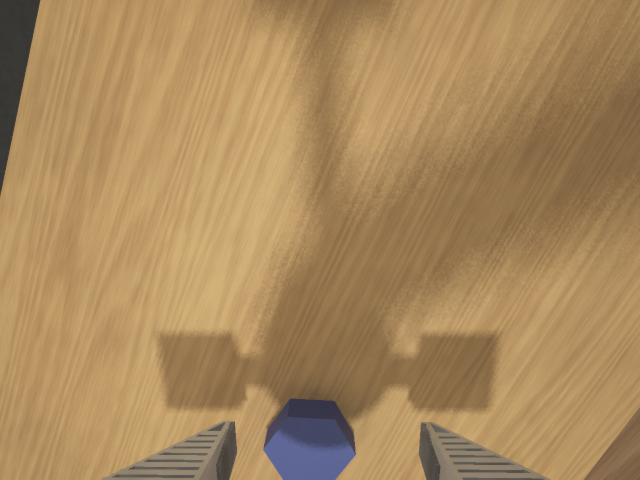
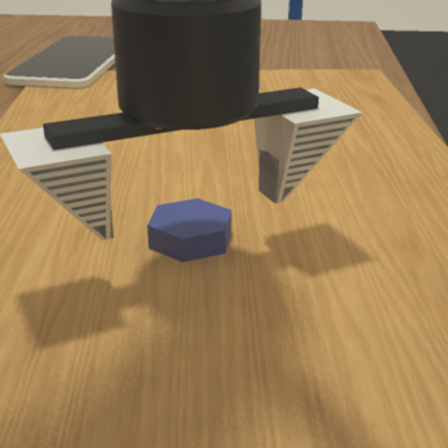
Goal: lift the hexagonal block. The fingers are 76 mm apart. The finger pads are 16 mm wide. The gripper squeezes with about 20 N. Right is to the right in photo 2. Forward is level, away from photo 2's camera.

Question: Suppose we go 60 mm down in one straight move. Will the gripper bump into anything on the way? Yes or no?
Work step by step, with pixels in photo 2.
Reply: Path of the gripper's tip: (190, 213) to (193, 323)
Height above the table: 26 mm to -34 mm
After 28 mm, a finger hits the table at (117, 293).
Answer: Yes
